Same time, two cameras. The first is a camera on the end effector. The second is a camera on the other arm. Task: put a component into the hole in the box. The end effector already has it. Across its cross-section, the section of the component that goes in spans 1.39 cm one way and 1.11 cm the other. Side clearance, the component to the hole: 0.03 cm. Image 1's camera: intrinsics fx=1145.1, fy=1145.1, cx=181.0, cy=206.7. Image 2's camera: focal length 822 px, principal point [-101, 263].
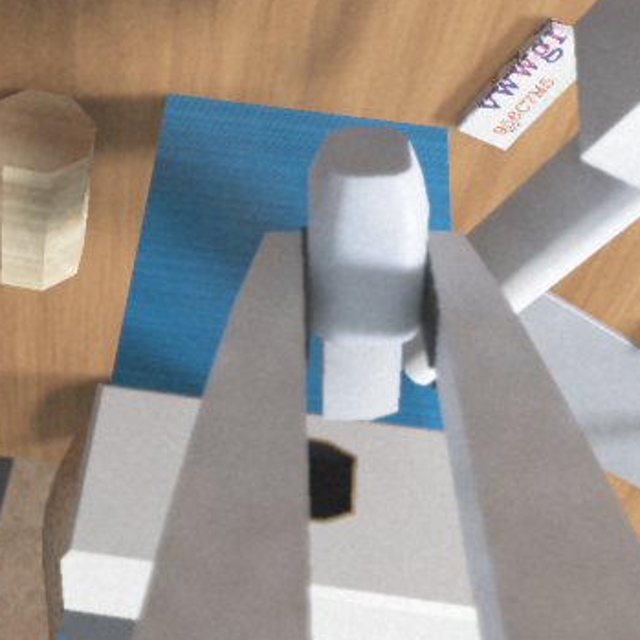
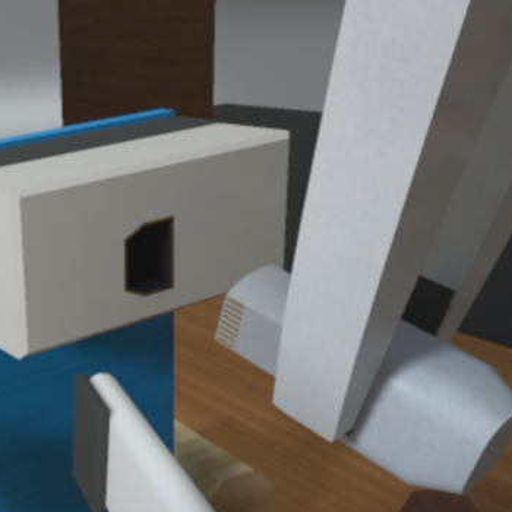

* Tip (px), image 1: [358, 390]
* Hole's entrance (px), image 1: [318, 479]
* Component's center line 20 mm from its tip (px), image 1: [362, 284]
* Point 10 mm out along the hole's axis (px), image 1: [326, 450]
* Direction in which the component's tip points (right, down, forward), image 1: [0.05, 0.85, 0.53]
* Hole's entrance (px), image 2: [149, 258]
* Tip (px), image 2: [240, 305]
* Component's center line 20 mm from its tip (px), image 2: [346, 366]
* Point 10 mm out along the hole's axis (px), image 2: [185, 270]
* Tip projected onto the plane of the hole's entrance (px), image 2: [139, 270]
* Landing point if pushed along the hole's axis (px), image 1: [333, 471]

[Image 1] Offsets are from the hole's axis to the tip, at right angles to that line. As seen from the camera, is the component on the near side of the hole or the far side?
far

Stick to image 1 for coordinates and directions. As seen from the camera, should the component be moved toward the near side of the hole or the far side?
near

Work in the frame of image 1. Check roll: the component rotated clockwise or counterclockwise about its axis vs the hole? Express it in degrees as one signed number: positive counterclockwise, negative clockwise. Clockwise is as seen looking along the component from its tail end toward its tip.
3.1

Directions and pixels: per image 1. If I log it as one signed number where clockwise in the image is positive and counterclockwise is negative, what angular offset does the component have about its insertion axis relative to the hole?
-3.1°

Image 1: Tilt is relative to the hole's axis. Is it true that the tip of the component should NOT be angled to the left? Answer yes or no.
no

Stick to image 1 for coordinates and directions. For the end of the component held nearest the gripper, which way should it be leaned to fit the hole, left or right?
right

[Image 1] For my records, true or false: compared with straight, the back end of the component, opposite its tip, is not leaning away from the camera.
False

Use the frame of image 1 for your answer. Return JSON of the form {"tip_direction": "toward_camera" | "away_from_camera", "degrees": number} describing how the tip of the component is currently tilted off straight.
{"tip_direction": "toward_camera", "degrees": 14.0}

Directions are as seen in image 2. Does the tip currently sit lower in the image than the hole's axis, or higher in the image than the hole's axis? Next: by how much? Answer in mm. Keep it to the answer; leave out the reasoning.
3 mm lower

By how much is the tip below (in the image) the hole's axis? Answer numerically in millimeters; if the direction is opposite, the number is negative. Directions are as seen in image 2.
3
